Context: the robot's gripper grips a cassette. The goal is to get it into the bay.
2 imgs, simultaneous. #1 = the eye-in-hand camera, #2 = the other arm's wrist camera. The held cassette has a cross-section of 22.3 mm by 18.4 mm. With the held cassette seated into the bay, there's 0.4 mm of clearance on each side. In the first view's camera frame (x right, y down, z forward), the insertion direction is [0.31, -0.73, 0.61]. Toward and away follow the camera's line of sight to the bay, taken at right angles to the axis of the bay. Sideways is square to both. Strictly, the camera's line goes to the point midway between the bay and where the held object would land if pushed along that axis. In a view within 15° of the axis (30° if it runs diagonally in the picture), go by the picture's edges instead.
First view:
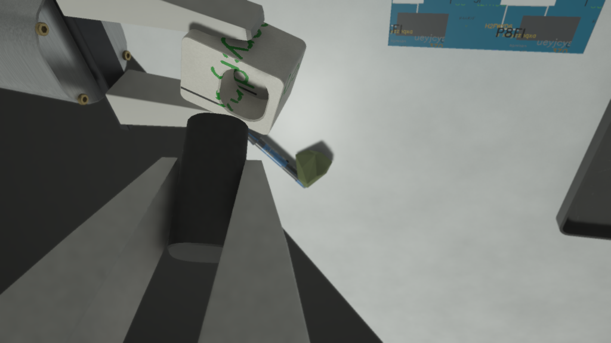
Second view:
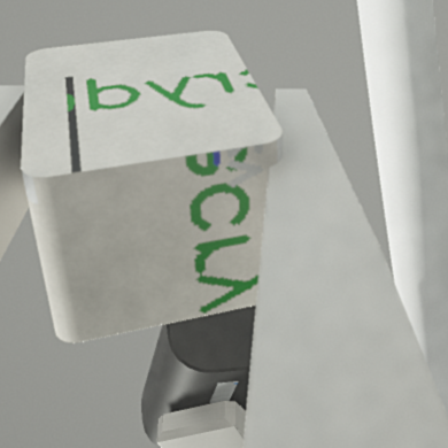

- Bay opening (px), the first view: [242, 96]
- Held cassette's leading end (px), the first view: [218, 131]
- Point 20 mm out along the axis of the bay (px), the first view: [219, 131]
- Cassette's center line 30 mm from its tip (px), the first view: [207, 224]
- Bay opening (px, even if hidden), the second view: [153, 216]
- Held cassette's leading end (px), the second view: [226, 323]
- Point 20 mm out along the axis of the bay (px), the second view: [164, 309]
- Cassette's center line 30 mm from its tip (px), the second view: [198, 392]
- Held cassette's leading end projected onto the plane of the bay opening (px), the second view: [217, 196]
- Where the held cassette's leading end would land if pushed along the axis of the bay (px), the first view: [254, 77]

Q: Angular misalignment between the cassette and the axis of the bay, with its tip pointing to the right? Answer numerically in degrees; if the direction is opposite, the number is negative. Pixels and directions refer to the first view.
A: -23

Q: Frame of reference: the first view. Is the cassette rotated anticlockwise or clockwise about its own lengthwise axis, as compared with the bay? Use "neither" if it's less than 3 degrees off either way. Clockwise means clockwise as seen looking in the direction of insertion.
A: neither

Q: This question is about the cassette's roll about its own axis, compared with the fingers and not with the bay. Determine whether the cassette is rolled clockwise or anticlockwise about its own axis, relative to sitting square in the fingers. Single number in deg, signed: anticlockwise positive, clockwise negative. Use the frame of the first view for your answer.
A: -10

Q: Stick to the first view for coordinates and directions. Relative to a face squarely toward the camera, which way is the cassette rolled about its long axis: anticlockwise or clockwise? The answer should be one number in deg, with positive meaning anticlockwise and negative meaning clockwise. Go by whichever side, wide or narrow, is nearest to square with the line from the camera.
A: 2

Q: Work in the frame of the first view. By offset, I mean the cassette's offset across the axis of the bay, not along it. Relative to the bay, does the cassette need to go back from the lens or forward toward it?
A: Back from the lens, 11.5 mm.

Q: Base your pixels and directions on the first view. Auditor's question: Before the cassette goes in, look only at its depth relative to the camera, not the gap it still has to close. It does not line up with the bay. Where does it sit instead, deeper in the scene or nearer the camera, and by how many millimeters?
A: Nearer the camera, 11.5 mm

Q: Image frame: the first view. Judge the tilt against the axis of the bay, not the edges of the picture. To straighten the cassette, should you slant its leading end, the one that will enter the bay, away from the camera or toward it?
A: away

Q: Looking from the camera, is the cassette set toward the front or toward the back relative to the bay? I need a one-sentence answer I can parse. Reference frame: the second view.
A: It is set toward the back.

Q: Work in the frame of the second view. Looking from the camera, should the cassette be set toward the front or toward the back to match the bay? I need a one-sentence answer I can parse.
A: It should be set toward the front.
